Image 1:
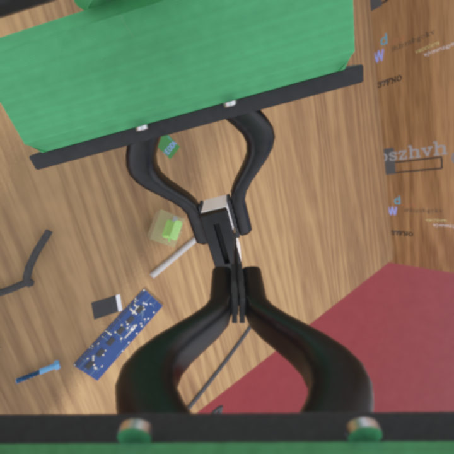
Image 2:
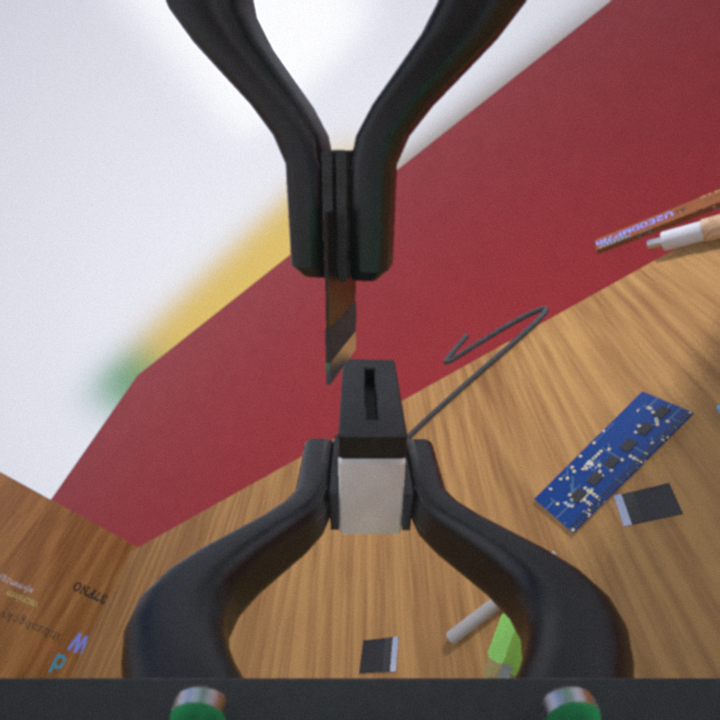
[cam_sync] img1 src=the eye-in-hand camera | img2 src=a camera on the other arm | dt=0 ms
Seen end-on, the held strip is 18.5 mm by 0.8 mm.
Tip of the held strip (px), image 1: (234, 247)
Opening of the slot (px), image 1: (221, 244)
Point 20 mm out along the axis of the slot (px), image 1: (220, 269)
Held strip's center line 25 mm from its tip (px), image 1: (237, 287)
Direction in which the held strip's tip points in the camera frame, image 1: [-0.02, -0.46, 0.89]
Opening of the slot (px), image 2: (370, 391)
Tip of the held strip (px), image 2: (342, 365)
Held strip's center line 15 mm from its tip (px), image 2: (342, 287)
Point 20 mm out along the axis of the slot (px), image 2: (372, 293)
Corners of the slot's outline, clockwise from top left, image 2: (364, 368), (374, 368), (378, 419), (366, 418)
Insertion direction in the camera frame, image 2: [-0.01, 0.90, 0.44]
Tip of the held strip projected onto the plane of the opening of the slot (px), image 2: (342, 391)
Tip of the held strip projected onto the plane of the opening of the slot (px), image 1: (234, 241)
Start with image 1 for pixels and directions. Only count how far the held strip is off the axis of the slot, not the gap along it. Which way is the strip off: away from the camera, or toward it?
toward
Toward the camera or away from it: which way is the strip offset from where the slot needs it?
Toward
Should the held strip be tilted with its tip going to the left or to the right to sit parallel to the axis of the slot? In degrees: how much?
Right, 0.9°
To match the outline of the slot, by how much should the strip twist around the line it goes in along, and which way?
Anticlockwise, 13.6°.
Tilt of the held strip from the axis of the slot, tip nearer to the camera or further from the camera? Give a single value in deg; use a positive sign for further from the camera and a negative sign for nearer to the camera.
-4.2
